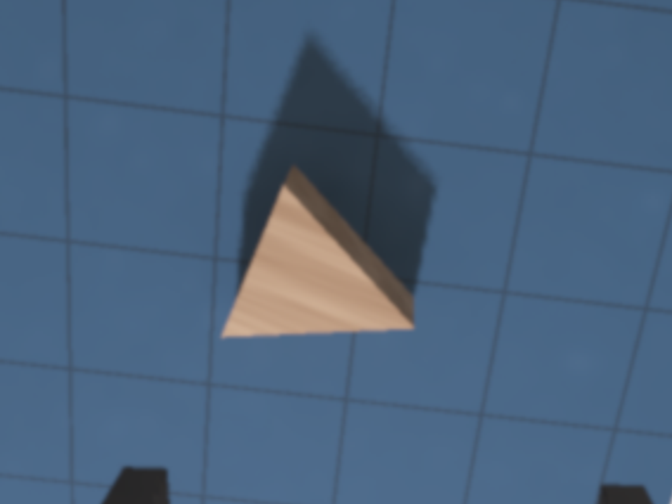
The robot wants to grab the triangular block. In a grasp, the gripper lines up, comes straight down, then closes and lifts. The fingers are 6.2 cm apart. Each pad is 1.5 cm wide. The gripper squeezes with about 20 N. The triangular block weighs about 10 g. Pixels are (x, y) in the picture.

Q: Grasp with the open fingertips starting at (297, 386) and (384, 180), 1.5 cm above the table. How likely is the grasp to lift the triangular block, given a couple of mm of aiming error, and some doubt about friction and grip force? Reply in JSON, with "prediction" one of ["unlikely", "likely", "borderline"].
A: {"prediction": "borderline"}
